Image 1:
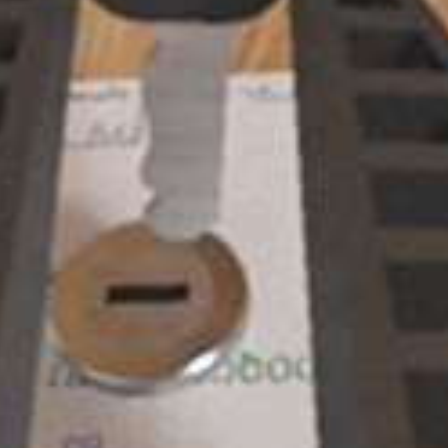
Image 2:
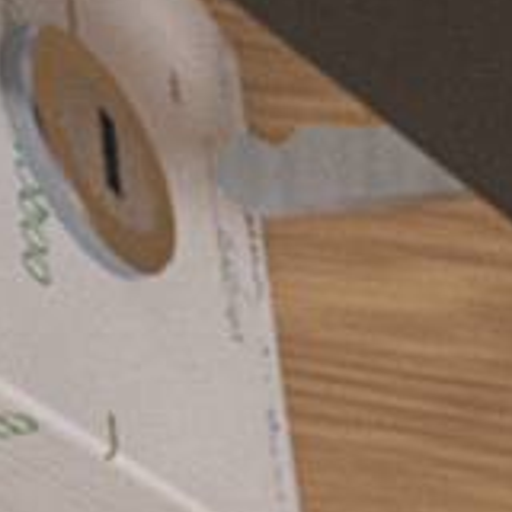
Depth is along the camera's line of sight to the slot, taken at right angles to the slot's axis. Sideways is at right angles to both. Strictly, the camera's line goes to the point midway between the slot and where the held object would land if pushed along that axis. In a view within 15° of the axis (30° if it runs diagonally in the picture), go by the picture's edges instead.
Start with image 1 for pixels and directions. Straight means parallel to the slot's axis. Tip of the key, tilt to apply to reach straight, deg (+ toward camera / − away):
2°
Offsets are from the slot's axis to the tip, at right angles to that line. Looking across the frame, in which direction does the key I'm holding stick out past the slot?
To the right.
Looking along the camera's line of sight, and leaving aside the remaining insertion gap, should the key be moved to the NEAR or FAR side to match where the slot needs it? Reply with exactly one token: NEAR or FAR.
FAR
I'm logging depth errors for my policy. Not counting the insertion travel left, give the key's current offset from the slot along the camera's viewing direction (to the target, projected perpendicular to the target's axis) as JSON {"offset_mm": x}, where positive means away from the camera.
{"offset_mm": -1.0}
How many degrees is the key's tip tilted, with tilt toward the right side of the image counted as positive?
-8°
